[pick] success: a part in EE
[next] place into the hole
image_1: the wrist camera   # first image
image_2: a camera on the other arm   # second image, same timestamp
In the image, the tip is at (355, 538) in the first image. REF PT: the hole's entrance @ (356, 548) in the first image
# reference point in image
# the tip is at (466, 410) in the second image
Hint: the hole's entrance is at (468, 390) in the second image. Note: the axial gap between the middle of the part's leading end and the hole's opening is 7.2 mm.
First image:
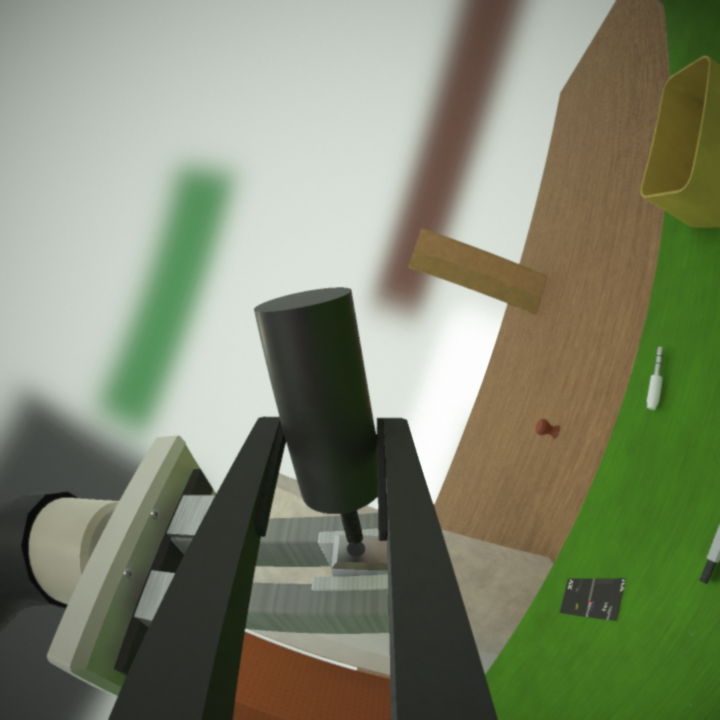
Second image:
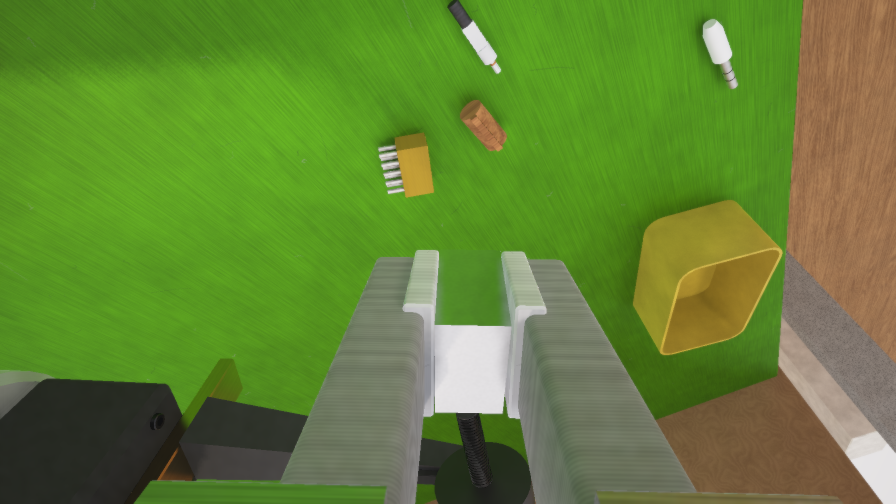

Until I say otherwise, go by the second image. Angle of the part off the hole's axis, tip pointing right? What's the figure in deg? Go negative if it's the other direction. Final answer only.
-12

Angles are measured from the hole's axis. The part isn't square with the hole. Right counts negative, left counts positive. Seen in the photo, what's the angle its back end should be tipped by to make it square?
12°

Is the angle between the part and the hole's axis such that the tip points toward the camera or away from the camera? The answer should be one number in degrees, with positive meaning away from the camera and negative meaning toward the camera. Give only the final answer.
9

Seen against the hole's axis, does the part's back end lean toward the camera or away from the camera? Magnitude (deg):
Toward, 9°
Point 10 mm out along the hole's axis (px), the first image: (355, 533)
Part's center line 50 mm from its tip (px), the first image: (326, 414)
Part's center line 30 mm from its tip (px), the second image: (485, 495)
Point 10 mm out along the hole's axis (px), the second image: (467, 417)
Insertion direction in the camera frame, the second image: [0.01, -0.85, -0.52]
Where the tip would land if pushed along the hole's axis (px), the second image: (467, 390)
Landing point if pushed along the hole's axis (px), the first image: (355, 549)

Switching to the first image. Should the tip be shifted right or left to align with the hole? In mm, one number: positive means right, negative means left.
0
